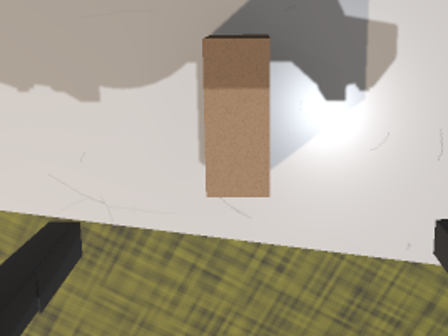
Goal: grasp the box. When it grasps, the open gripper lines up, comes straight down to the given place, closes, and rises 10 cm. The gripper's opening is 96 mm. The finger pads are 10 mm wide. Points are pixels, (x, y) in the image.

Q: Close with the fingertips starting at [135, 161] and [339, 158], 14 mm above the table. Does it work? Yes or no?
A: Yes
